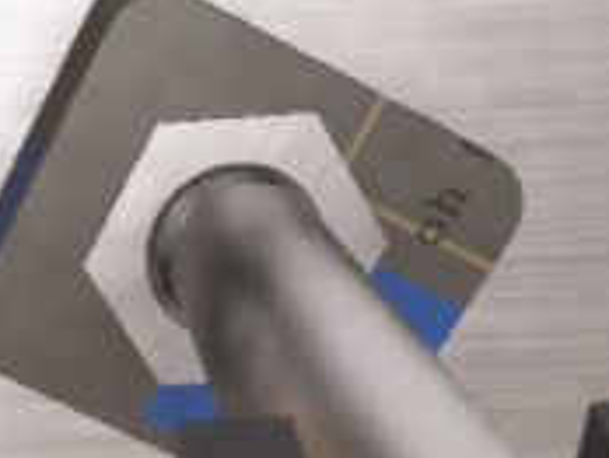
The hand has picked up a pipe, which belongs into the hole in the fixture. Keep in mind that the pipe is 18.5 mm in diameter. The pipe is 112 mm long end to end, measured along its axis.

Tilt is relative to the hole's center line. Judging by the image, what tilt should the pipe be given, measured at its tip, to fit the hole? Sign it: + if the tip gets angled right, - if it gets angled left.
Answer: -2°
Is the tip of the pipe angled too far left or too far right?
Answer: Too far right
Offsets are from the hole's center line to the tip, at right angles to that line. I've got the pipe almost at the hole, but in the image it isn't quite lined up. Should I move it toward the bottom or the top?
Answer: bottom
